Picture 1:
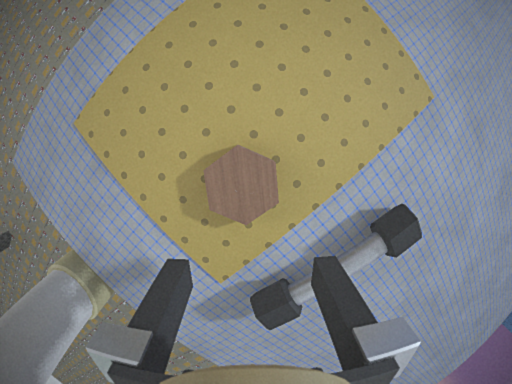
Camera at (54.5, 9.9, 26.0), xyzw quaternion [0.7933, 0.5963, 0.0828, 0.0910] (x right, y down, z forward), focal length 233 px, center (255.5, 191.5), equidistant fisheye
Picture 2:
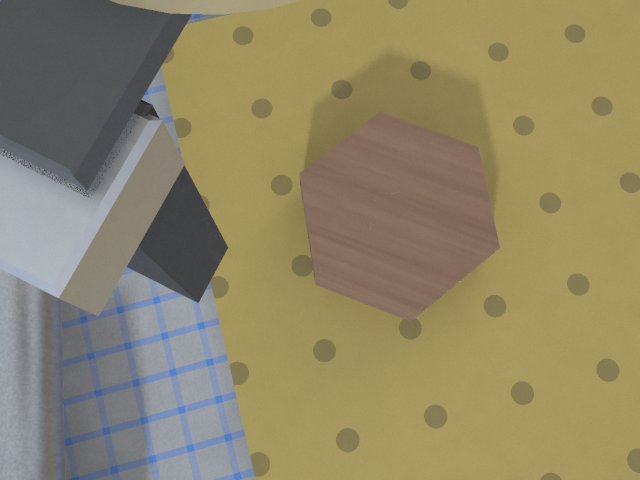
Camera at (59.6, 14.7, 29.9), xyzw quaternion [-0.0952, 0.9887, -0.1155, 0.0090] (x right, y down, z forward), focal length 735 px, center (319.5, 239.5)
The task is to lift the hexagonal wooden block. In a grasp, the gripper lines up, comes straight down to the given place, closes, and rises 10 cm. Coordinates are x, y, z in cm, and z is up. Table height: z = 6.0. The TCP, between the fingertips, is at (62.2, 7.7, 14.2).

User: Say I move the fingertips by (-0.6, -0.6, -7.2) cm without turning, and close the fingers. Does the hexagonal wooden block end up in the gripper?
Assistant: No.
